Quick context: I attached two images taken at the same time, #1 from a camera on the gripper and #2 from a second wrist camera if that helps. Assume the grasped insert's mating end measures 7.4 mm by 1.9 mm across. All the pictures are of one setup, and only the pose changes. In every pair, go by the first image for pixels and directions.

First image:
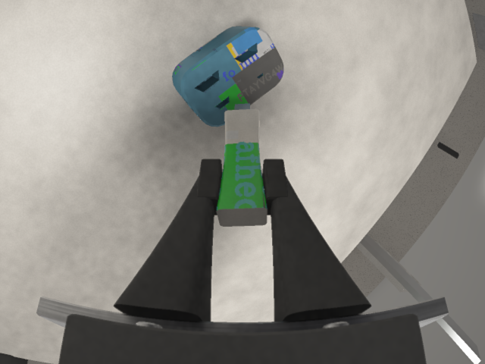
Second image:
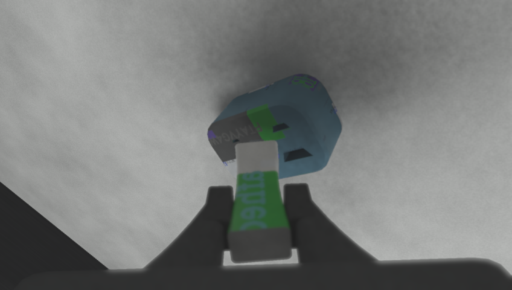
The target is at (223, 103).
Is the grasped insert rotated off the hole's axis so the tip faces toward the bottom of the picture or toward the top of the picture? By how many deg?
Up, 14.4 degrees

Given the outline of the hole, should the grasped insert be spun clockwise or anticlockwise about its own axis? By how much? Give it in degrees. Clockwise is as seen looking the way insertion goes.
Anticlockwise, 24.7 degrees

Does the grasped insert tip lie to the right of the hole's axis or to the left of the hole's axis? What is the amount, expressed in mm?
Right, 6 mm

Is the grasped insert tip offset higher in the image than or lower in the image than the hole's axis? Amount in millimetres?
Higher, 1 mm

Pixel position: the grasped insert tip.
(242, 105)

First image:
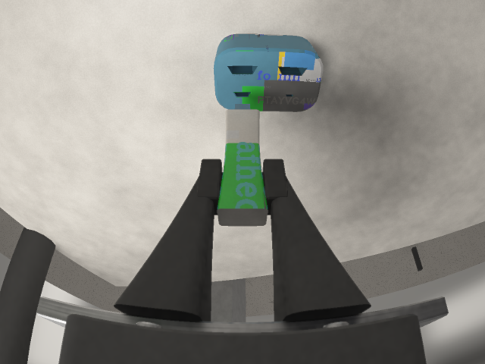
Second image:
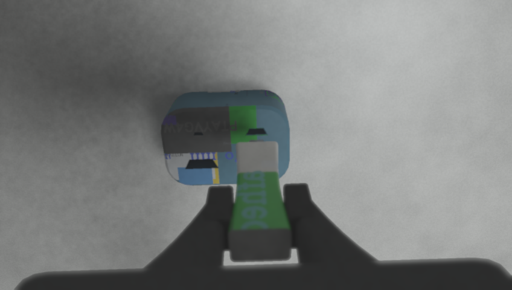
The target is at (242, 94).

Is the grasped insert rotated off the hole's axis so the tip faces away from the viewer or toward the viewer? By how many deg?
0.0 degrees

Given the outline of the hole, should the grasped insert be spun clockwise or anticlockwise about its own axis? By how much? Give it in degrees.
0.0 degrees

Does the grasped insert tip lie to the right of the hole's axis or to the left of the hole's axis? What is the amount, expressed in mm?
0 mm

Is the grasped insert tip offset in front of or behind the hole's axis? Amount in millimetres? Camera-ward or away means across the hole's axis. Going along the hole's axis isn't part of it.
0 mm

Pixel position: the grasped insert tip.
(242, 105)

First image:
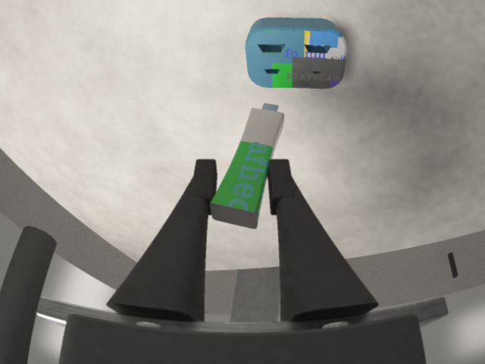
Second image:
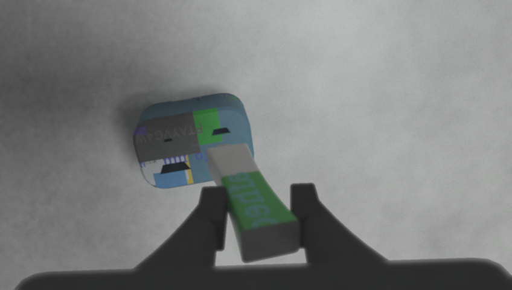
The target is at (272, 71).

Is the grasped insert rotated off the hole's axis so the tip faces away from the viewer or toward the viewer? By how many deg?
Toward, 0.7 degrees

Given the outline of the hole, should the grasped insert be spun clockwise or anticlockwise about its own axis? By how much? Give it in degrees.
Anticlockwise, 5.4 degrees

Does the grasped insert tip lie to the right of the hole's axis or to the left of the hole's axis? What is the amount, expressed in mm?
Right, 1 mm

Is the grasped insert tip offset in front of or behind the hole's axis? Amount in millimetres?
Behind, 5 mm

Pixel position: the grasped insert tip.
(271, 105)

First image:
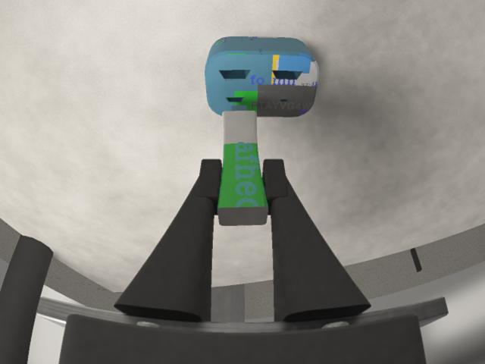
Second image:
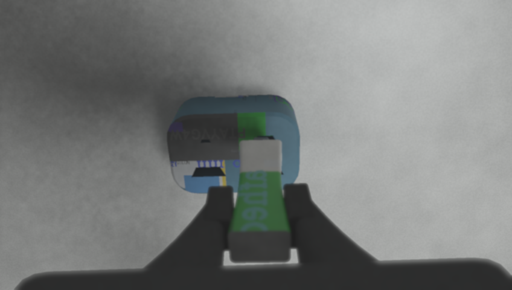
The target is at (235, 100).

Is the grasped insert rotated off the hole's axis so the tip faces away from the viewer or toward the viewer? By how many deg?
Away, 0.8 degrees

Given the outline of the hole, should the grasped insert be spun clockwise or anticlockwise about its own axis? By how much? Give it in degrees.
0.0 degrees

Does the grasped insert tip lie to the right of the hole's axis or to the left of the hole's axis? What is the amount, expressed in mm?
Right, 2 mm

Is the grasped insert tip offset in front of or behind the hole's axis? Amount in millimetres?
Behind, 2 mm

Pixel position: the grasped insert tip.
(238, 107)

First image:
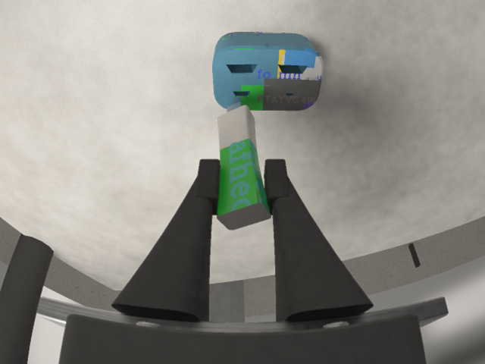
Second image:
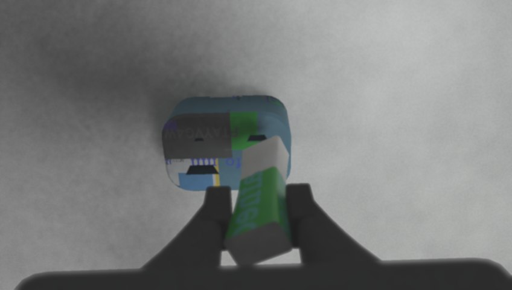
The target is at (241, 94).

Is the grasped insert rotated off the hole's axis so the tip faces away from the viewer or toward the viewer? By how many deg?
0.0 degrees

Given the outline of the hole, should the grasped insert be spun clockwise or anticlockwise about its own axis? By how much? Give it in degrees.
Clockwise, 25.1 degrees

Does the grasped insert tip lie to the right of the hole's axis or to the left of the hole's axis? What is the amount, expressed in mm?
Left, 4 mm

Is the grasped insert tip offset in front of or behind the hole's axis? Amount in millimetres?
Behind, 2 mm

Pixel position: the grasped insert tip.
(234, 105)
